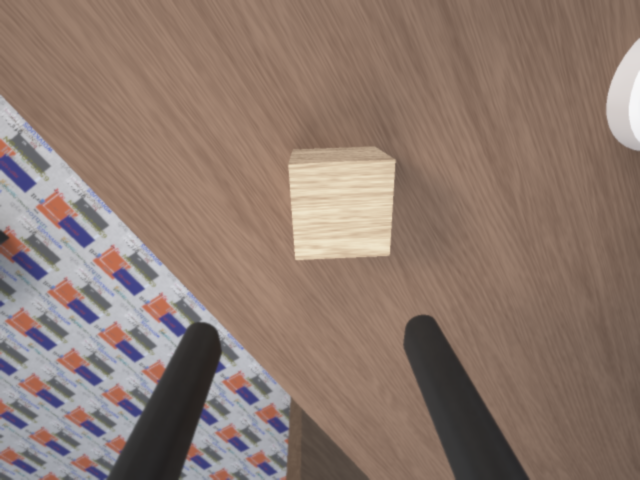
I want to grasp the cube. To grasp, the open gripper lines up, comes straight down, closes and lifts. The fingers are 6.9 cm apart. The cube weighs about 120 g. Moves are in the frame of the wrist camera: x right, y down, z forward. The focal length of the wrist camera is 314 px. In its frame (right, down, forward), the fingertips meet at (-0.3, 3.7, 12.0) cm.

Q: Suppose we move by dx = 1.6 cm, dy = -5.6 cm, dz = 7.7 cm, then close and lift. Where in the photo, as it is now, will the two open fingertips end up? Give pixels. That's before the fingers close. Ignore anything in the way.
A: (285, 211) and (395, 208)

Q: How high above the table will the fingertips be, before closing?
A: 4.5 cm

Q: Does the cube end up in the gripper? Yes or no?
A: Yes
